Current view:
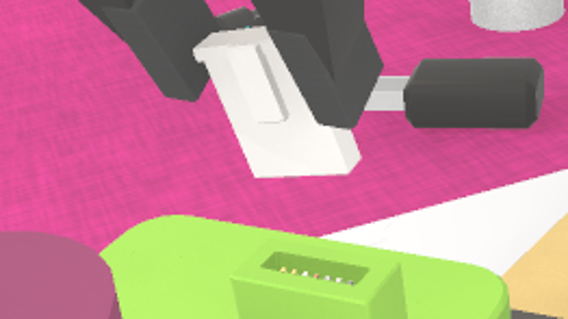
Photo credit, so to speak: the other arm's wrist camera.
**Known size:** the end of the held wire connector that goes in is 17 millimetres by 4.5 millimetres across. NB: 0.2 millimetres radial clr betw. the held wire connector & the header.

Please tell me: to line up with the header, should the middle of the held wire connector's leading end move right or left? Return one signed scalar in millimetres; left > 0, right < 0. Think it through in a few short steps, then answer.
Bottom at (307, 169), header at (314, 267)
Gap along the axis ≈ 17.7 mm
Pushed straight in, it lands at (324, 269)
Its miss has a component of 9.5 px right
Scale that way ≈ 6.48 px/mm
Offset = 9.5 / 6.48 = 1.5 mm
Answer: 1.5
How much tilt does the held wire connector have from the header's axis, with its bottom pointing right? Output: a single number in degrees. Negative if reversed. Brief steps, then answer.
Bottom at (307, 169)
20 mm back along its center line: (258, 47)
If it were straight, that would be at (286, 41)
The difference has a component of 28.9 px left
At about 7.26 px/mm, that's 28.9 / 7.26 = 4.0 mm
Its top leans asin(4.0 / 20) = 12° that way, so its bottom points right
Answer: 12
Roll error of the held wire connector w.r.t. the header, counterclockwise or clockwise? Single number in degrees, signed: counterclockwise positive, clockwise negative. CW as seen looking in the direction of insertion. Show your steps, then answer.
Across its bottom, its midline runs from (261, 171) to (356, 166)
Matched to the header, that would run from (261, 170) to (356, 166)
So it's rolled about 0°
Answer: 0
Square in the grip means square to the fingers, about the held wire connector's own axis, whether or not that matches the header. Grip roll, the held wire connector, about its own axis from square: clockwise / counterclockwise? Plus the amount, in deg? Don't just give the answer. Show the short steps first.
Across its bottom, its midline runs from (261, 171) to (356, 166)
Square in the fingers, that would run from (262, 170) to (355, 167)
So it's rolled about 1° counterclockwise
Answer: counterclockwise, 1 deg
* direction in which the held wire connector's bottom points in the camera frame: [0.30, 0.83, 0.46]
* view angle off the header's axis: 58 deg
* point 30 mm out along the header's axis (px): (284, 91)
